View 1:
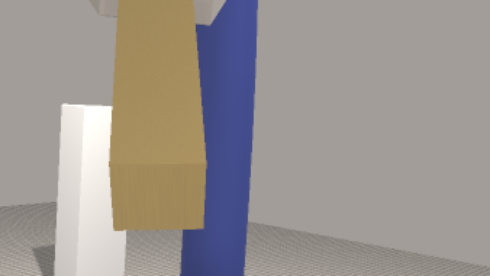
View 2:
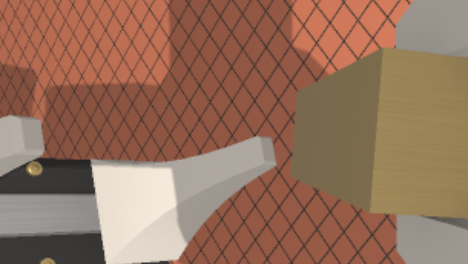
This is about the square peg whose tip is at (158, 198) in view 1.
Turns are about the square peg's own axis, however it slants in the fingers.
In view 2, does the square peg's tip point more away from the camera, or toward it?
away

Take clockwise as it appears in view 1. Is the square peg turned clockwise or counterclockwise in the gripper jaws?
counterclockwise
